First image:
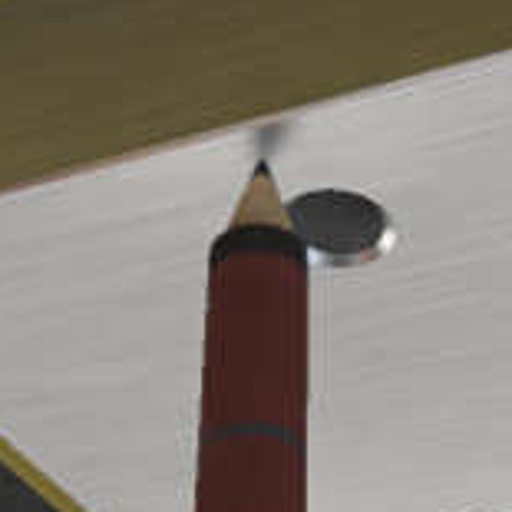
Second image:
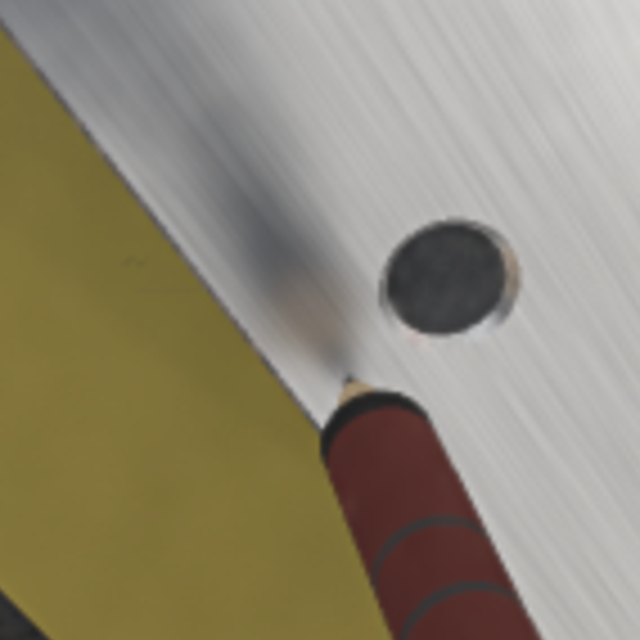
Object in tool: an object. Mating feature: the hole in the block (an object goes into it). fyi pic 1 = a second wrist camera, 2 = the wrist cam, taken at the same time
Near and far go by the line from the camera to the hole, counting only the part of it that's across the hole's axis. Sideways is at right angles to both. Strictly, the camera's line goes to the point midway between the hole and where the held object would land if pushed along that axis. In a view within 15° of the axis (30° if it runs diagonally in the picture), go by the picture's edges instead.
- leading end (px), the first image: (262, 162)

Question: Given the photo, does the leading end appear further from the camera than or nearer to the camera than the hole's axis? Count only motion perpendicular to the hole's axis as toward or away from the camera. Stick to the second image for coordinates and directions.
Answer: further

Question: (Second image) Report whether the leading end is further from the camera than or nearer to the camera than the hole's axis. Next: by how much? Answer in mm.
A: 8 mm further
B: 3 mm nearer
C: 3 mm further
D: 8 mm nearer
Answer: C

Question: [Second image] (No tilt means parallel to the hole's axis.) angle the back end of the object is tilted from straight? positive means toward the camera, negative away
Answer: +5°
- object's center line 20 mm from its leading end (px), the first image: (256, 330)
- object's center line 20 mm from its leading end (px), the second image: (399, 490)
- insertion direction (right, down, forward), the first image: [0.02, -0.84, 0.54]
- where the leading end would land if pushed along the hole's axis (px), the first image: (262, 161)
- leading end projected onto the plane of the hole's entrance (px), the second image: (349, 380)
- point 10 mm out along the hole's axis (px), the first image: (328, 310)
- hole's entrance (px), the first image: (335, 229)
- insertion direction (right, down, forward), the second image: [-0.40, -0.48, 0.78]
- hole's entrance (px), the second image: (450, 286)
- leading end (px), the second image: (350, 381)
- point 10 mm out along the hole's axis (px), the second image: (484, 339)

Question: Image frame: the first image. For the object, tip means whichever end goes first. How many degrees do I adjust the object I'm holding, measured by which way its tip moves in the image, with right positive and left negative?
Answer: 4°
